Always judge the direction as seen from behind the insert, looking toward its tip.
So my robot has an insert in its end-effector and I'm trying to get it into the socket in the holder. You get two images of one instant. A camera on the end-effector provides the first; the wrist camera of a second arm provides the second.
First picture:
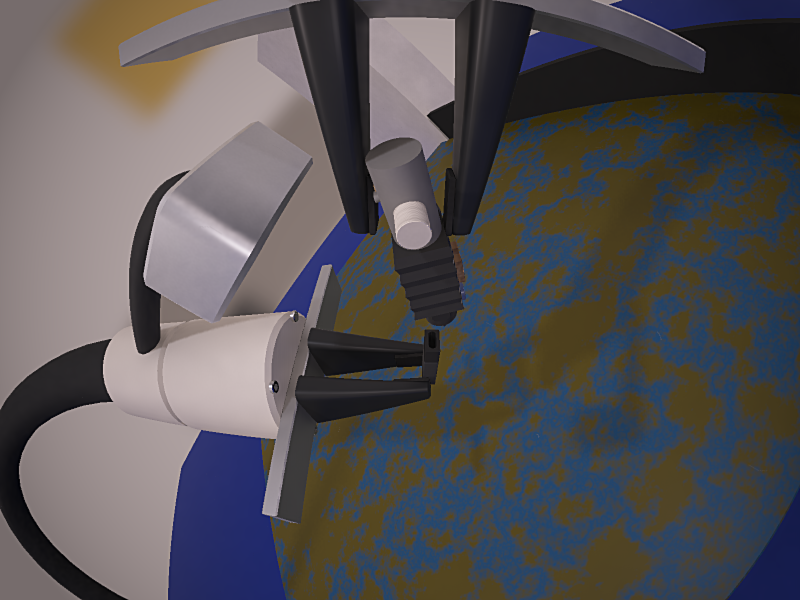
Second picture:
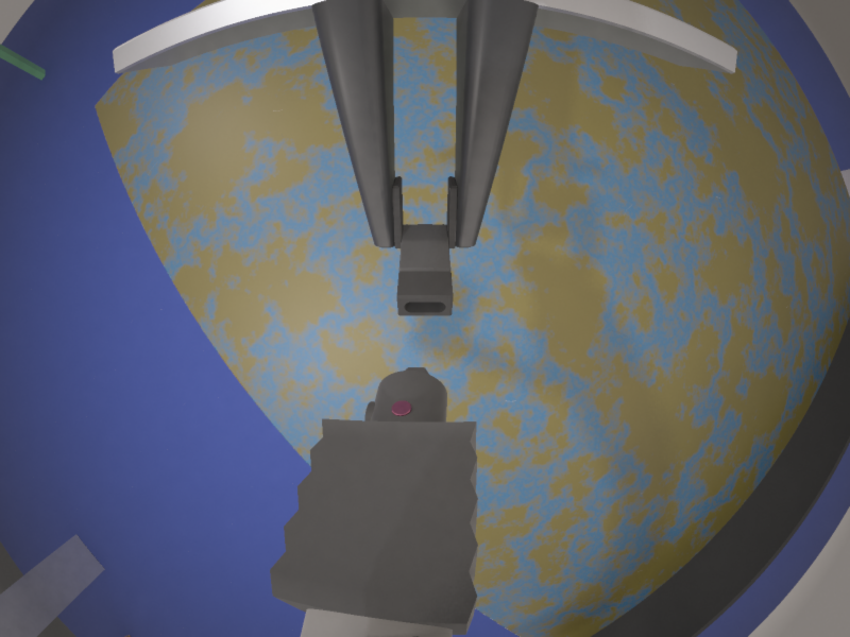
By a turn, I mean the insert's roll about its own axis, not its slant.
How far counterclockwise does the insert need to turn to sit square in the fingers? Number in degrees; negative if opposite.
-6
